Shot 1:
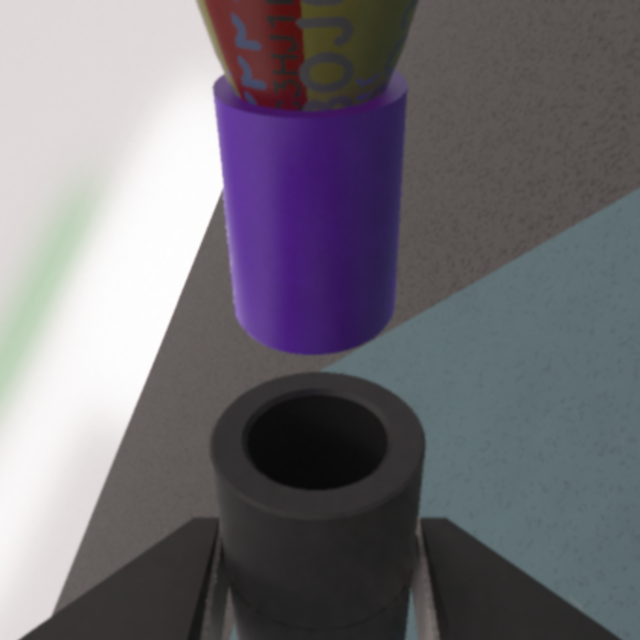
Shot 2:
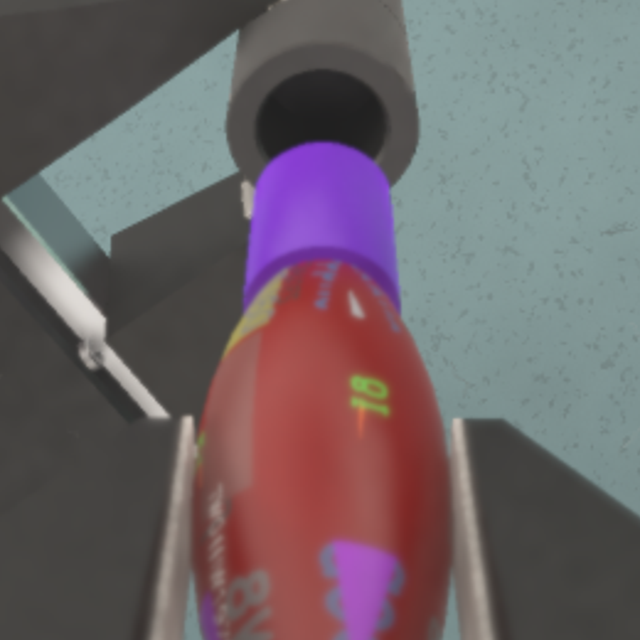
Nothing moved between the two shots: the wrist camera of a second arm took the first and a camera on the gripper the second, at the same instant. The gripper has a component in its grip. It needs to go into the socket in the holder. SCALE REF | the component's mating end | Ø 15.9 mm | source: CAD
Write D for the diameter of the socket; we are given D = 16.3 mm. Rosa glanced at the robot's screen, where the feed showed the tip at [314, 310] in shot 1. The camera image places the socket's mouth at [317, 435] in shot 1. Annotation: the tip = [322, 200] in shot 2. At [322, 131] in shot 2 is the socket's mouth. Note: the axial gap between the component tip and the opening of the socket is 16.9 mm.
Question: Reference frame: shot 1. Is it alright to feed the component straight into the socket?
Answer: Yes. It's lined up and straight, so push it straight in.
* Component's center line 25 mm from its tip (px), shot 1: [308, 42]
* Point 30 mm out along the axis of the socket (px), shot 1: [312, 186]
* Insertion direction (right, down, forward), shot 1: [0.01, 0.76, 0.65]
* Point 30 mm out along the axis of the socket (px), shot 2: [322, 263]
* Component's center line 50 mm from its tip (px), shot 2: [321, 517]
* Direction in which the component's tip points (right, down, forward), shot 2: [0.02, -0.53, 0.85]
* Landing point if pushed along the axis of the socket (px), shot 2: [322, 131]
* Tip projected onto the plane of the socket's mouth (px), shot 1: [317, 435]

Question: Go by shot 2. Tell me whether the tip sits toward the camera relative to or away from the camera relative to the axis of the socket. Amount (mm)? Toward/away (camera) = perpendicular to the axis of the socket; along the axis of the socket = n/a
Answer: 0.0 mm

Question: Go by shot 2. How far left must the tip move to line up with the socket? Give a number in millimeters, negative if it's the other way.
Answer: 0.0
